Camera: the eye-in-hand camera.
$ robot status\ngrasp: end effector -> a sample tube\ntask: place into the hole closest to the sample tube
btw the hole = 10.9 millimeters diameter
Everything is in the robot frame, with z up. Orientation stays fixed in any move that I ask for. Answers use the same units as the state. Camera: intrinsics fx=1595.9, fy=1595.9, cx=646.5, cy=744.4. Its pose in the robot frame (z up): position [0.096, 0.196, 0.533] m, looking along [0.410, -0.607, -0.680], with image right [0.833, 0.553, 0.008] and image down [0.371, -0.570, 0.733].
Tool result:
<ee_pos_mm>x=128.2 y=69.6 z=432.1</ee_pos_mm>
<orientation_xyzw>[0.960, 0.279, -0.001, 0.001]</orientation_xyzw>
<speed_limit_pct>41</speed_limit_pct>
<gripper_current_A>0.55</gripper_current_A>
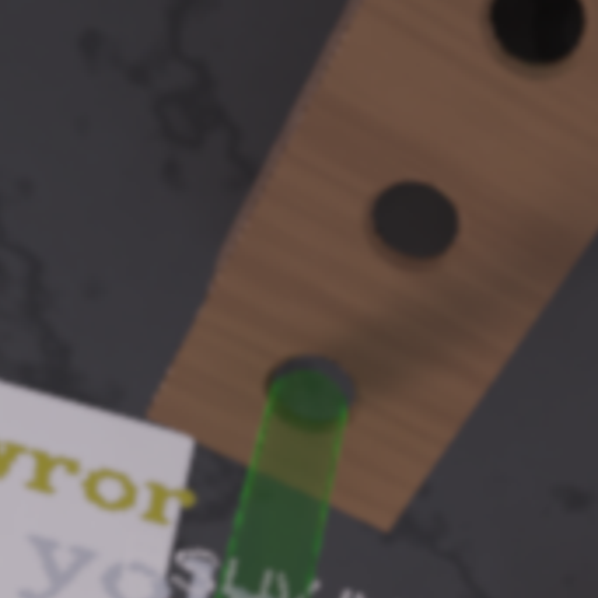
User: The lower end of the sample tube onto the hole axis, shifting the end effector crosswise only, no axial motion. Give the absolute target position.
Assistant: x=128.4 y=69.8 z=432.1

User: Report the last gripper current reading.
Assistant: 0.55 A
